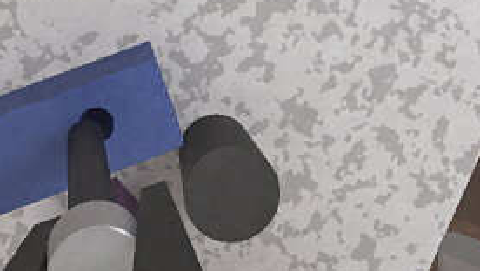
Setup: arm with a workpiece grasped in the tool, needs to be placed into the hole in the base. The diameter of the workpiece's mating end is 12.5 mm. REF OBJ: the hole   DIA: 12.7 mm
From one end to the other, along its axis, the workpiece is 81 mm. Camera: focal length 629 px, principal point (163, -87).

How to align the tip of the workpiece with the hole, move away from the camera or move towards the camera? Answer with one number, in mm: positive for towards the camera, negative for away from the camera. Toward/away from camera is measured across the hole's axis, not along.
3
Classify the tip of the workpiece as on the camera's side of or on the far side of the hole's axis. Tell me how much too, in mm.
Far side, 3 mm
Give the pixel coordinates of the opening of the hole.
(96, 125)
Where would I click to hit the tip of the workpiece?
(84, 136)
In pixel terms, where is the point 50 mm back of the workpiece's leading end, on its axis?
(91, 207)
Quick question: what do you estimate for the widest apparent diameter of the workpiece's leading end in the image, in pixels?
29 px
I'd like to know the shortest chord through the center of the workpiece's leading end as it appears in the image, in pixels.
27 px
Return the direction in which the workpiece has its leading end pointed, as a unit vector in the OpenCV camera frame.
[-0.16, -0.03, 0.99]
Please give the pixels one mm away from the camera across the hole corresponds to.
2.9
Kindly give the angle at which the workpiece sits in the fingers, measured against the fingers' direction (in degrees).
9.2°
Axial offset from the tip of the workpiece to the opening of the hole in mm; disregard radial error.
3 mm
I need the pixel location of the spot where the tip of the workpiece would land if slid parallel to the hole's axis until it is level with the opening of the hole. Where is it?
(85, 133)
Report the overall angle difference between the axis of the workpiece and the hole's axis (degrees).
5.3°
